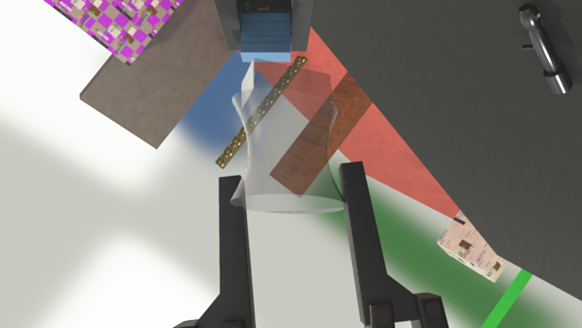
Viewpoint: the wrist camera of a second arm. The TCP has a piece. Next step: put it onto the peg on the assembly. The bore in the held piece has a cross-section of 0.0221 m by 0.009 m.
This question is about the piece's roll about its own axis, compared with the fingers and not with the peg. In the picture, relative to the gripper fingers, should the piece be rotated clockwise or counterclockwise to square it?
It should be rotated counterclockwise.

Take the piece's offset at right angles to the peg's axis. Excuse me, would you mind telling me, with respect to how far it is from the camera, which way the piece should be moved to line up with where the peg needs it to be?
Farther from the camera

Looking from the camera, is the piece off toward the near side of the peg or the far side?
Near side

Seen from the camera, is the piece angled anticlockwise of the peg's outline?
No

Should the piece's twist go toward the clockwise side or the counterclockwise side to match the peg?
counterclockwise

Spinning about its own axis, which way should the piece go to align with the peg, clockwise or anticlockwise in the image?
It should go anticlockwise.

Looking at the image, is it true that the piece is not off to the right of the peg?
No

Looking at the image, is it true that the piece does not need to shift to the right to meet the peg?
Yes

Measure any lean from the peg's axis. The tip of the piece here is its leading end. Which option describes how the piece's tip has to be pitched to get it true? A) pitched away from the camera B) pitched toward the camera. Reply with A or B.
B

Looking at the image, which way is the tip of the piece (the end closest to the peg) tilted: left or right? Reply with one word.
left

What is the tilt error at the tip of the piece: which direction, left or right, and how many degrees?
Left, 2.4°
